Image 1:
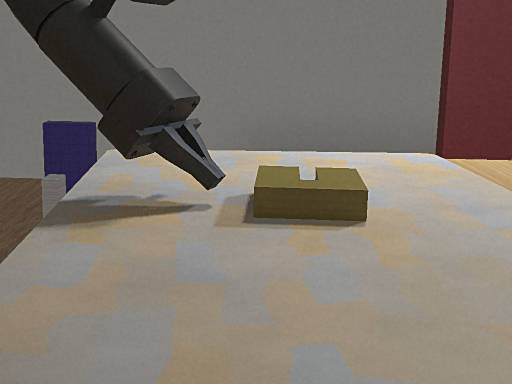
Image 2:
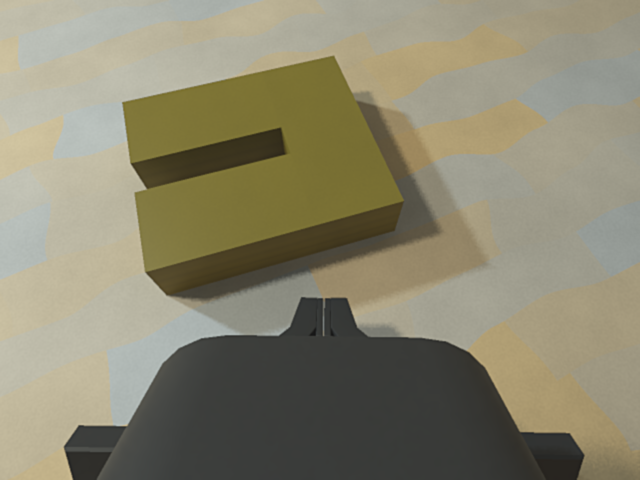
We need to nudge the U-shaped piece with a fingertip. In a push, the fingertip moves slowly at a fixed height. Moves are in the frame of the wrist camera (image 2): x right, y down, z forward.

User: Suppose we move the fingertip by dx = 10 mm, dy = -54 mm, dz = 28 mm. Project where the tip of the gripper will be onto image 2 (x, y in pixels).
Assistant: (350, 152)

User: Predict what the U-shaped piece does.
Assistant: It slides, and turns counterclockwise by about 30° (seen from above).
